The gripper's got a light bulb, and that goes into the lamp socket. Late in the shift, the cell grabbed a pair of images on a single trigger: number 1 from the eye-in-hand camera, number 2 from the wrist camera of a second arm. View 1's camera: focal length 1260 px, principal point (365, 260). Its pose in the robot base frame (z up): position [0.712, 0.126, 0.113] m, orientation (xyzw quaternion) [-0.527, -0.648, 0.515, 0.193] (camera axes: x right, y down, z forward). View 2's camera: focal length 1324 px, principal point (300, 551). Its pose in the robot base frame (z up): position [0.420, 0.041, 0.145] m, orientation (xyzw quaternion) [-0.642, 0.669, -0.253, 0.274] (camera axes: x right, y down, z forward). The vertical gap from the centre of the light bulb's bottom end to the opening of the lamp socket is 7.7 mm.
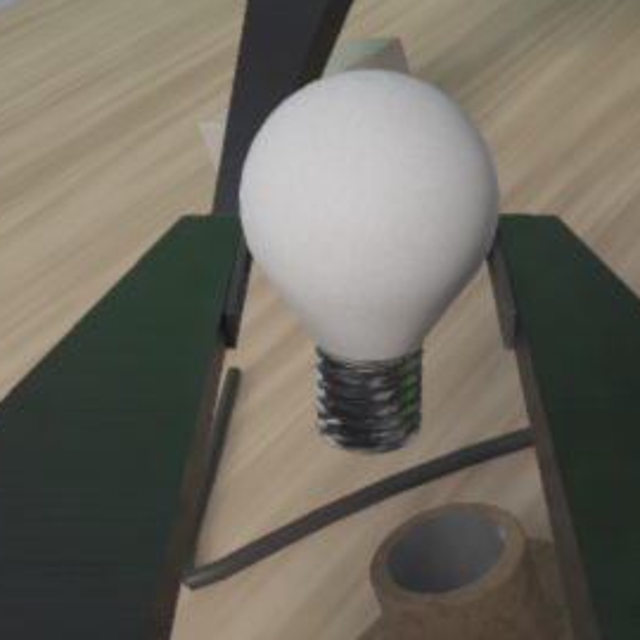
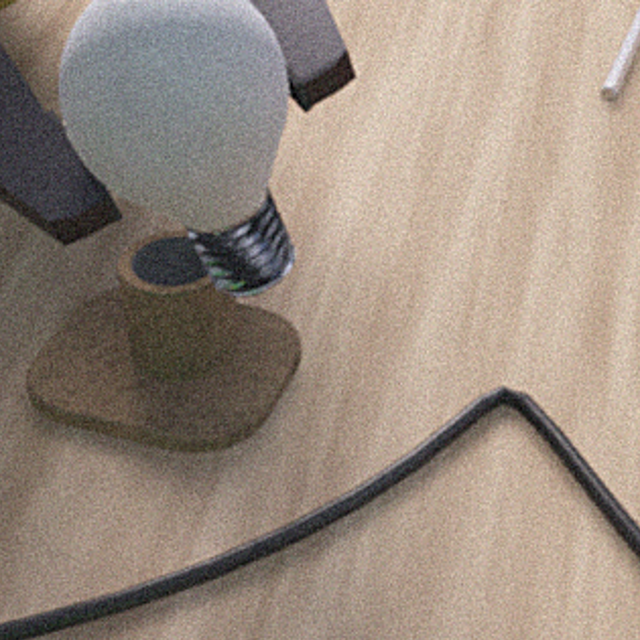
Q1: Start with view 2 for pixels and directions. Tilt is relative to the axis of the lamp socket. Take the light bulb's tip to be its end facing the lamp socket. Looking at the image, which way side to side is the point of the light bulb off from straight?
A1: Right
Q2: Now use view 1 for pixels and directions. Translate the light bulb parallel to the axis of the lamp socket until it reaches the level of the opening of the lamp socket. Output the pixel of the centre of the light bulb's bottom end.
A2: (386, 474)
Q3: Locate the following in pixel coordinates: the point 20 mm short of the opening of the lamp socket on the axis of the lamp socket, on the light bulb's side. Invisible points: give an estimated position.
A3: (397, 412)
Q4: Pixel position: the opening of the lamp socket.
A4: (445, 551)
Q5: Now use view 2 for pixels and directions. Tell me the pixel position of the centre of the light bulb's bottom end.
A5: (255, 268)
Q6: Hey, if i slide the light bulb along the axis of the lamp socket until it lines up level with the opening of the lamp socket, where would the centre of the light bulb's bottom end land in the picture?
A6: (258, 309)
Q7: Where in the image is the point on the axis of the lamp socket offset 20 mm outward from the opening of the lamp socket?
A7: (160, 151)
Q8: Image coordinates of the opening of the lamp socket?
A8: (174, 260)
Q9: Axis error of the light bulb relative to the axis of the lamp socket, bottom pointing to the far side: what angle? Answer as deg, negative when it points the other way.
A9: +5
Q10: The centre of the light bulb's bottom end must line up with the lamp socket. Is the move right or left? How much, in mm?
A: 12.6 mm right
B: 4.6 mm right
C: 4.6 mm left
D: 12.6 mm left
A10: D
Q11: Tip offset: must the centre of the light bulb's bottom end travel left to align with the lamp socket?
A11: yes
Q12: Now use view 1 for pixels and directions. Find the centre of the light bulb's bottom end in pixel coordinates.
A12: (369, 427)
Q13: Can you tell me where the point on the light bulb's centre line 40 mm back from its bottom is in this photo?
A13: (369, 137)
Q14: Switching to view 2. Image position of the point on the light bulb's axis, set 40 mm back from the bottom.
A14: (151, 42)
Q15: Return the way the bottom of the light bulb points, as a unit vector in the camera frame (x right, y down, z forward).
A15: [0.31, 0.58, 0.75]
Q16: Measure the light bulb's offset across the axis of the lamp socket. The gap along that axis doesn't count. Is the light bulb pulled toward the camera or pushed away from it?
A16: pulled
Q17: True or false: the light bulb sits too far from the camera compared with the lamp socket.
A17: False
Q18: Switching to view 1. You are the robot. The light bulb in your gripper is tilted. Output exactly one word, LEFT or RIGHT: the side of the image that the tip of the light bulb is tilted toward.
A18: LEFT
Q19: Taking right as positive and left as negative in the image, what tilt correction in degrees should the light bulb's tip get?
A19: 17°
